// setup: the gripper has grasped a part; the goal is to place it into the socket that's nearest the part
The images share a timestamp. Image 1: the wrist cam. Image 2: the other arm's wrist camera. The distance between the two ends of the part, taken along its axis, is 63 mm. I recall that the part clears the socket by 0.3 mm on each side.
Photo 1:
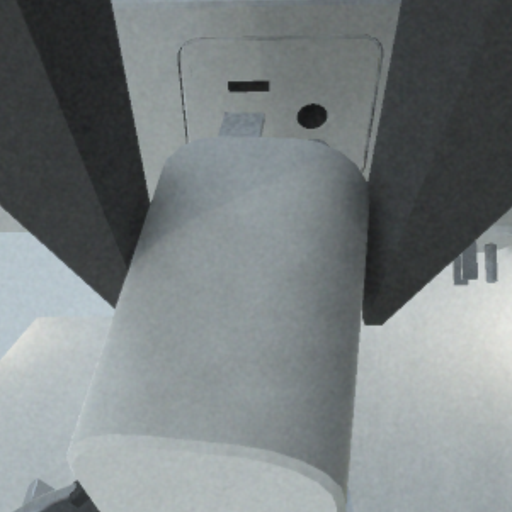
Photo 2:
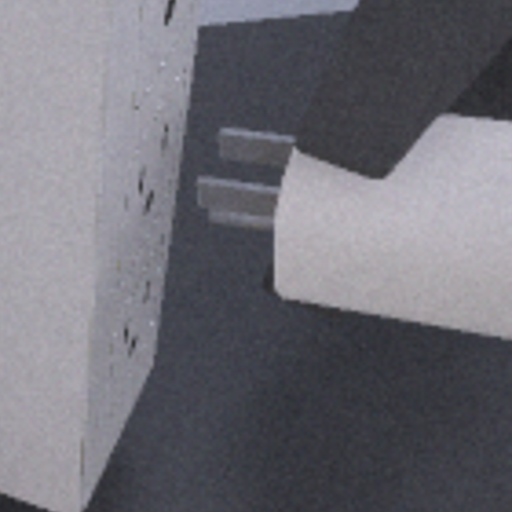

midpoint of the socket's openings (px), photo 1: [278, 117]
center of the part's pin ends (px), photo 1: [279, 147]
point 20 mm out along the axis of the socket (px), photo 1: [281, 197]
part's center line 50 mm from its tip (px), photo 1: [227, 413]
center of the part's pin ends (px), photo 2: [210, 187]
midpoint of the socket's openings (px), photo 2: [151, 180]
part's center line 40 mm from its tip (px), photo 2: [437, 220]
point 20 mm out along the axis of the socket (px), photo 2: [255, 209]
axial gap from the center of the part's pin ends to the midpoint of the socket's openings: 10.7 mm
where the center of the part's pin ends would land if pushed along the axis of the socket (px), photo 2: [155, 172]
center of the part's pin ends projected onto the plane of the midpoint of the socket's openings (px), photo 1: [278, 106]

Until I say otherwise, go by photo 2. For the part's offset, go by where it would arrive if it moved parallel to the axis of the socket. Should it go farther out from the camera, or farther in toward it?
Farther in toward the camera, 1.5 mm.

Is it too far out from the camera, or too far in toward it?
Too far out from the camera, 1.5 mm.

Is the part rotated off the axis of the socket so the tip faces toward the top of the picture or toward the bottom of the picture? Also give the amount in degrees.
down, 7°

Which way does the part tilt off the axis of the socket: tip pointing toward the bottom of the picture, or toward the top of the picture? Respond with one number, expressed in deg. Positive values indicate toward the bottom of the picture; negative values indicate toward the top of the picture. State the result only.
7

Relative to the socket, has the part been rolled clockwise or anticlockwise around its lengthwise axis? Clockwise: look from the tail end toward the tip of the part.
anticlockwise

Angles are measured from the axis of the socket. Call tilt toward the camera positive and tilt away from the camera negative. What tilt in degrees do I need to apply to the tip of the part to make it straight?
+6°

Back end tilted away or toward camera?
toward

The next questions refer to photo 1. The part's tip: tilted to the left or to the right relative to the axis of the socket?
right

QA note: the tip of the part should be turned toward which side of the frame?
Left
